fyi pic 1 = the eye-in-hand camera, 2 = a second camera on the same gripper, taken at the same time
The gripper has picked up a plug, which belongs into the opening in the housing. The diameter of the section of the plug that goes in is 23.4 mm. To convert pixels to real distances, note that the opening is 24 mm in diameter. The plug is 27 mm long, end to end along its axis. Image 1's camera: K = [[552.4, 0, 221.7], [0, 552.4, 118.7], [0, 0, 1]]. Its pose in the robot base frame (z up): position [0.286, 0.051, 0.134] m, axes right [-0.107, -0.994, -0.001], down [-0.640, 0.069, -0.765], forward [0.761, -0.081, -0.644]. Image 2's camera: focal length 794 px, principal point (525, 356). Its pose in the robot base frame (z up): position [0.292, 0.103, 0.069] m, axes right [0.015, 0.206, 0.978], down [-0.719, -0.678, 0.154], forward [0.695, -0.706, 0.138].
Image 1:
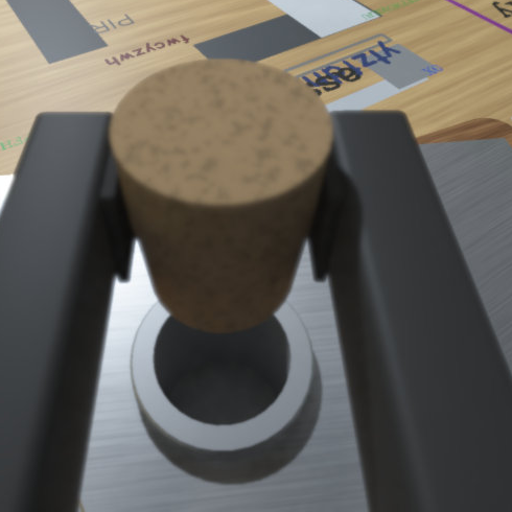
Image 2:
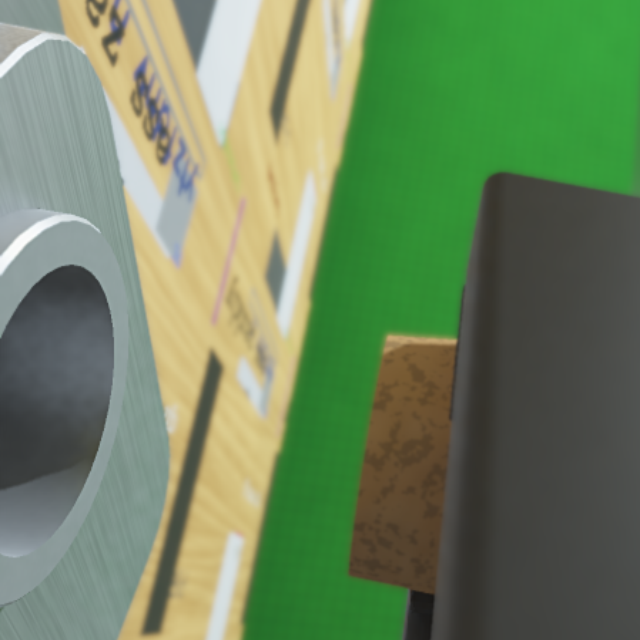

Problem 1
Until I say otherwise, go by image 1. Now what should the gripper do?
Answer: It's lined up and straight, so guide it straight in.
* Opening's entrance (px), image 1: (222, 352)
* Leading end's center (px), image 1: (221, 265)
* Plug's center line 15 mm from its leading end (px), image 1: (221, 194)
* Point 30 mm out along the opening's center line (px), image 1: (221, 246)
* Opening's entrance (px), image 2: (54, 408)
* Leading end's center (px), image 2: (369, 452)
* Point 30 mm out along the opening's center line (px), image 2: (418, 457)
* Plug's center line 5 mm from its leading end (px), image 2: (426, 460)
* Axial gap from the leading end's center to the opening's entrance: 2.58 cm
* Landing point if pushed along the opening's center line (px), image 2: (54, 410)
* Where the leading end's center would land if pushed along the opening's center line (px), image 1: (222, 353)
